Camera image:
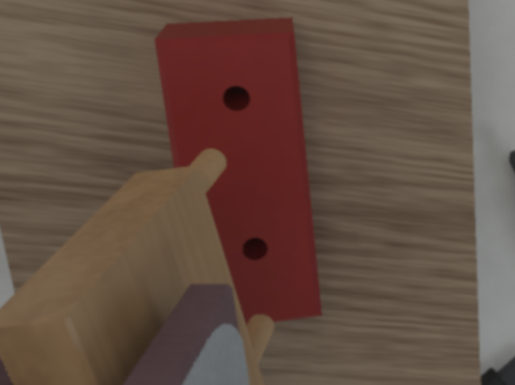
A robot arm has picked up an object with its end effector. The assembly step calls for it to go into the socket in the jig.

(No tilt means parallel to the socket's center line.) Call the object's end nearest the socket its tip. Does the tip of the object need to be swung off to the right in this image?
No.
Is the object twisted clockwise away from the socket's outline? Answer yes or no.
No
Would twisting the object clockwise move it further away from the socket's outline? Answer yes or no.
No
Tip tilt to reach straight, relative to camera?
9° away from the camera.
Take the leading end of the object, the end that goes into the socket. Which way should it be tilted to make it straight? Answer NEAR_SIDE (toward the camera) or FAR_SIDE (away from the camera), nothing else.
FAR_SIDE
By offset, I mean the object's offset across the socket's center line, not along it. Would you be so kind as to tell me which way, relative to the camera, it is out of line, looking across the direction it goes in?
Away from the camera
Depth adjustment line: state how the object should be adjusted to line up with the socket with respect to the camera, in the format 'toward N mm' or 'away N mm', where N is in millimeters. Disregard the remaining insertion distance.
toward 2.7 mm
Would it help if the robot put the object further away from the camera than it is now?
No
